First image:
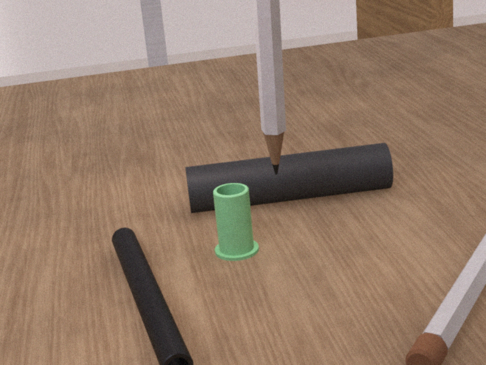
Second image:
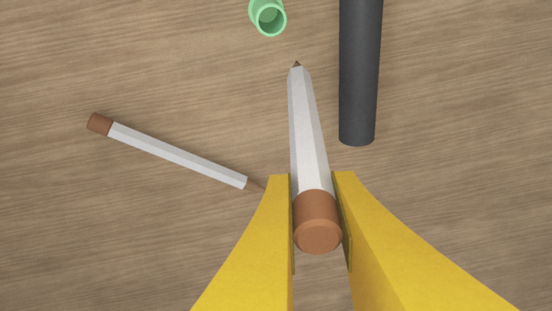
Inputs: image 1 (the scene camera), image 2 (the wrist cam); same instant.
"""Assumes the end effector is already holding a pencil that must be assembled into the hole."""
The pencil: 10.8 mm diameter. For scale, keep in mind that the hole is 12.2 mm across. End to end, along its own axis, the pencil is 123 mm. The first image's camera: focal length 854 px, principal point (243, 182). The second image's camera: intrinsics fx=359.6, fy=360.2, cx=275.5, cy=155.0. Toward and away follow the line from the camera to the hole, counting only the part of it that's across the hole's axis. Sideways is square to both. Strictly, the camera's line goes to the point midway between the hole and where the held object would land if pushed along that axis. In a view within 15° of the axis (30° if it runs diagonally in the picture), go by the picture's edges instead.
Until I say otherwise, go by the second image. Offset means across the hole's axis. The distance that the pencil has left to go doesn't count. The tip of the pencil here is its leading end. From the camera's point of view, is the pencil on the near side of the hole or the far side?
The far side.
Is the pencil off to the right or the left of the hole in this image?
The right
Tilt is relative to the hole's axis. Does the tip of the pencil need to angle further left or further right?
Further left
